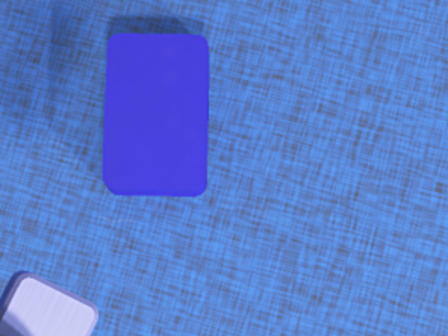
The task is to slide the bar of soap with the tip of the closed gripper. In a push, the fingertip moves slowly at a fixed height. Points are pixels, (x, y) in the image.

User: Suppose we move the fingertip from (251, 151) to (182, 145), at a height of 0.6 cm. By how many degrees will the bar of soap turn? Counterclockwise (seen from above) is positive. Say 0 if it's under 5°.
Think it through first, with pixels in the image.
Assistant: In the image, it goes mostly left.
The center of mass is at (157, 115).
The push's line passes below the center of mass.
Pushing left, below the center of mass, turns it clockwise.
Answer: -20
